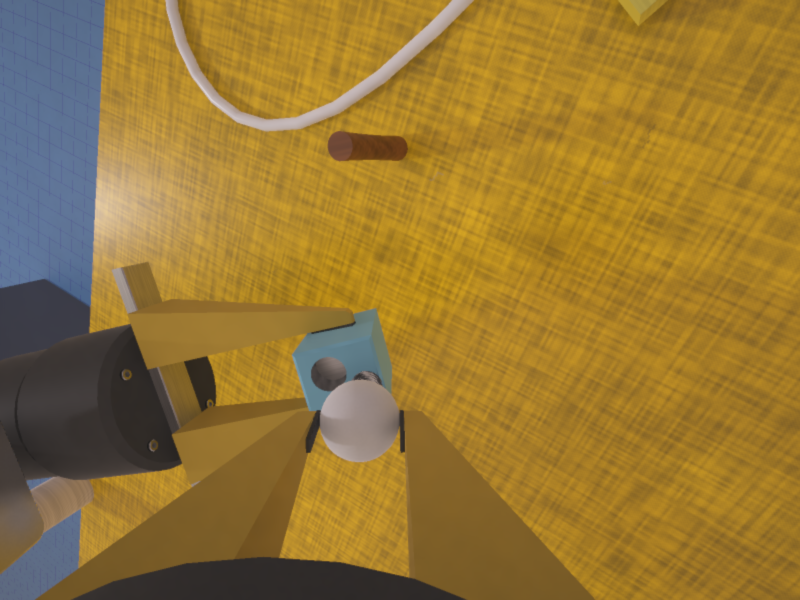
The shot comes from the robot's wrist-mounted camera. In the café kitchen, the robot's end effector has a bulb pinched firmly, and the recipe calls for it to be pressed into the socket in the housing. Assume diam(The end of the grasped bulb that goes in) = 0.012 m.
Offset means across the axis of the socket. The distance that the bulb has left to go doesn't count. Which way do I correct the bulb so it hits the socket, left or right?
left
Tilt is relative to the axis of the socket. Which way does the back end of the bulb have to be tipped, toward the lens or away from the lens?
Toward the lens
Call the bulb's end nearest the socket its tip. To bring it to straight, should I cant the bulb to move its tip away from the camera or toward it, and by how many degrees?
Tip away from the camera, 3°
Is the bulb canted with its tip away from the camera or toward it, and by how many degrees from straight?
Tip toward the camera, 3°
